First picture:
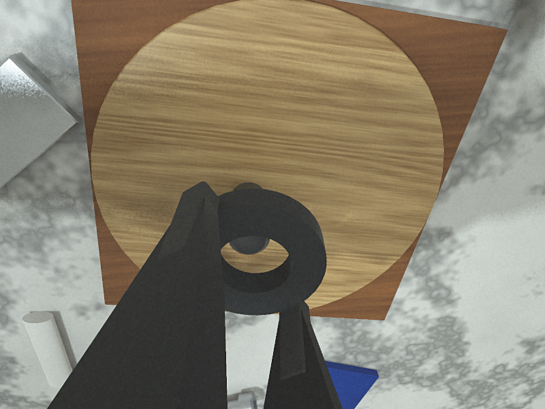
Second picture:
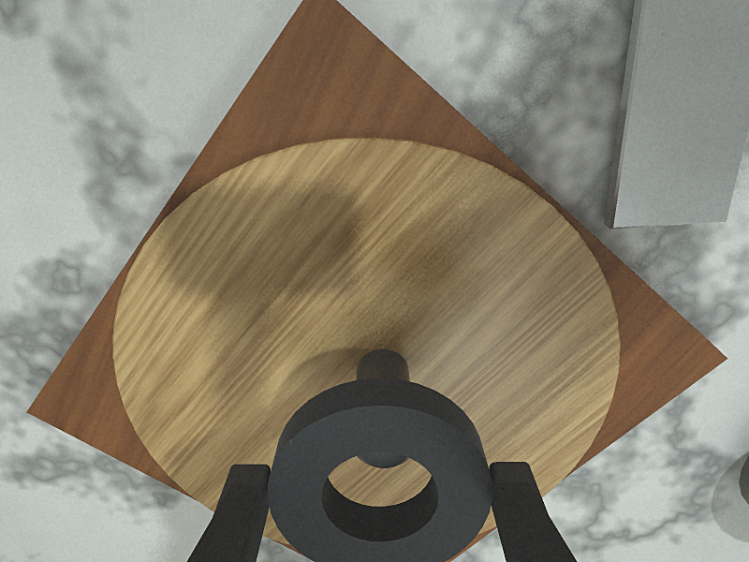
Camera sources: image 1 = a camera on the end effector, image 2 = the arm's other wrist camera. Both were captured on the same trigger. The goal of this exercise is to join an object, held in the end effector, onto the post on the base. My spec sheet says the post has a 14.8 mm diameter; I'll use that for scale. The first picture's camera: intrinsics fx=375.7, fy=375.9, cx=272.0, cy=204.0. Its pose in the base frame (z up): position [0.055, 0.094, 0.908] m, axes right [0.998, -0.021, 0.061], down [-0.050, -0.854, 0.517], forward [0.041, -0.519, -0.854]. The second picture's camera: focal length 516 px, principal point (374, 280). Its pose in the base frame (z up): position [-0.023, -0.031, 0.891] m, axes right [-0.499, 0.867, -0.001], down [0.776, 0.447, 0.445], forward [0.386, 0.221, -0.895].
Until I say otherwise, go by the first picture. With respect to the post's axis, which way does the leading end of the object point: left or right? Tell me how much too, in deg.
3 degrees right

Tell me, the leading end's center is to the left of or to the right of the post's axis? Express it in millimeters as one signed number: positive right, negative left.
1.9

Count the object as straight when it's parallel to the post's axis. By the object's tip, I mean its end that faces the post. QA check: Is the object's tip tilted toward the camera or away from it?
The tip is tilted 2° toward the camera.

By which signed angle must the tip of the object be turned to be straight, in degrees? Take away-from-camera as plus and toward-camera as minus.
+2°
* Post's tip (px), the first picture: (249, 241)
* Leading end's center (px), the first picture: (254, 246)
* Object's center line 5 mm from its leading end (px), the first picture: (254, 256)
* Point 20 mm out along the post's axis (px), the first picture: (249, 280)
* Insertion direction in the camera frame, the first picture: [-0.06, -0.52, 0.85]
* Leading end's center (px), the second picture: (379, 465)
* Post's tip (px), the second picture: (384, 450)
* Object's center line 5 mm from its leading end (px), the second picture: (379, 482)
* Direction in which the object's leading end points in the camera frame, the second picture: [0.00, -0.38, 0.92]
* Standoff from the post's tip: 3.1 mm
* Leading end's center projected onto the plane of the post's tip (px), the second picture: (379, 455)
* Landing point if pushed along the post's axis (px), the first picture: (254, 241)
